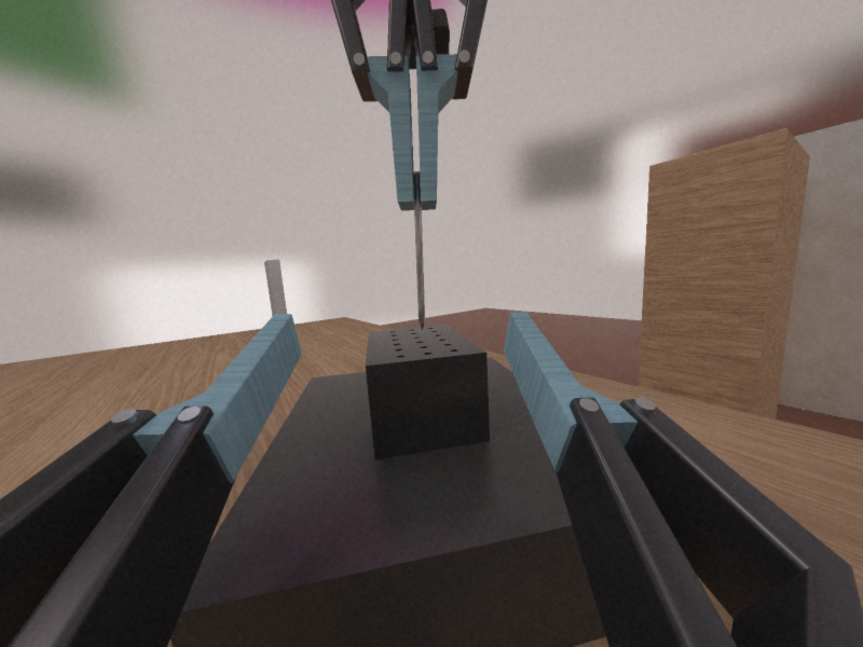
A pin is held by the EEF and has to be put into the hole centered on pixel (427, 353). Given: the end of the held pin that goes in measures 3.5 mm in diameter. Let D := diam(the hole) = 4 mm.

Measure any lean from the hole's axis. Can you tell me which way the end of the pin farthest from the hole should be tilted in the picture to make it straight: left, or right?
Left
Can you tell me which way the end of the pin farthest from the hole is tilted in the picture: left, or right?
Right
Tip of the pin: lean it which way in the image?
Right
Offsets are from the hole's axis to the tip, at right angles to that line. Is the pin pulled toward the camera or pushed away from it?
pushed
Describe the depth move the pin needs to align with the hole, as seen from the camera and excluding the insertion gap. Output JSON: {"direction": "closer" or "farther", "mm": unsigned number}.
{"direction": "closer", "mm": 13.0}
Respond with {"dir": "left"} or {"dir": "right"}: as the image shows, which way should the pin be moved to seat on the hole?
{"dir": "right"}
